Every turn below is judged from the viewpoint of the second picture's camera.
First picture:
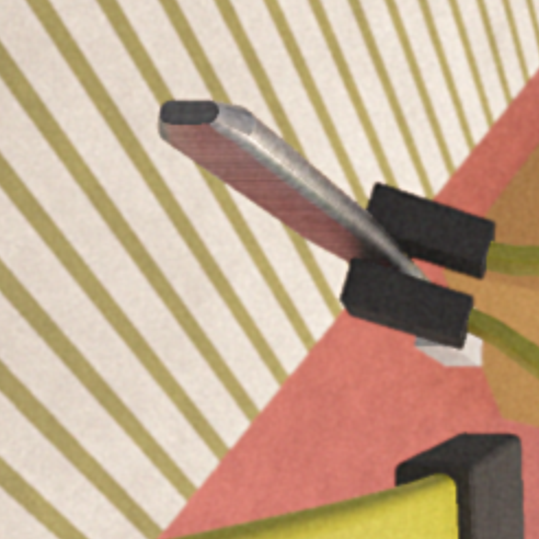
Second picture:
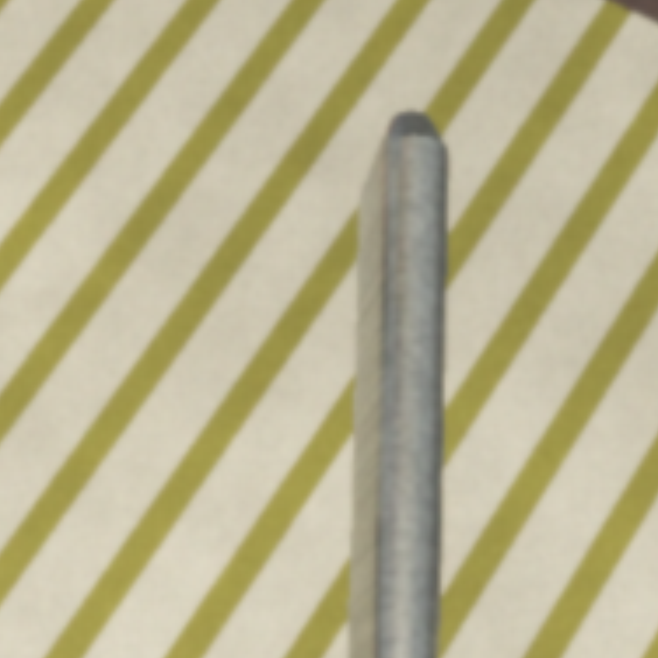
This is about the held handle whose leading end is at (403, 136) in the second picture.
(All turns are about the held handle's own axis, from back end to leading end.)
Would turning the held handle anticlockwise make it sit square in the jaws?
yes
